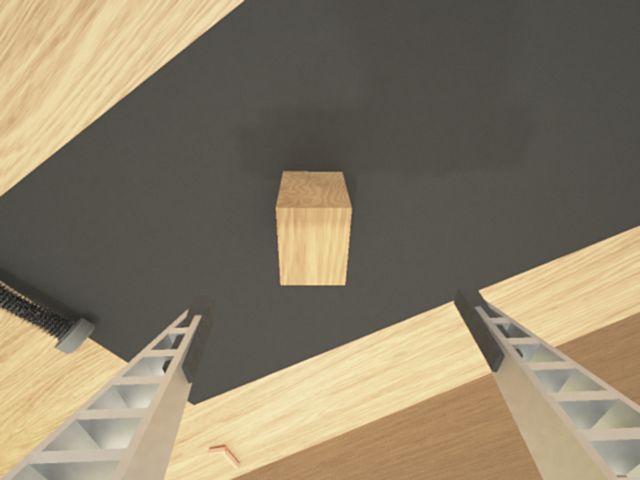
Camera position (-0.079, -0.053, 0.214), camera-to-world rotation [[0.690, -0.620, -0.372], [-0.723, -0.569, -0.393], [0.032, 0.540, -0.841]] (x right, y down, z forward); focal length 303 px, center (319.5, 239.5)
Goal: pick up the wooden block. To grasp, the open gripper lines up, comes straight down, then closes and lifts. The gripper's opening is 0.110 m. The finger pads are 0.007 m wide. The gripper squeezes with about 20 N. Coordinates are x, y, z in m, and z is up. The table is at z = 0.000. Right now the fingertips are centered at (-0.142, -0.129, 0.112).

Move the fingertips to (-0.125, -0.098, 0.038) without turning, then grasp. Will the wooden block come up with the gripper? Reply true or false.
false

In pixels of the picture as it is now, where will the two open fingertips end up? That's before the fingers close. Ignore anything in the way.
(219, 173) and (401, 169)
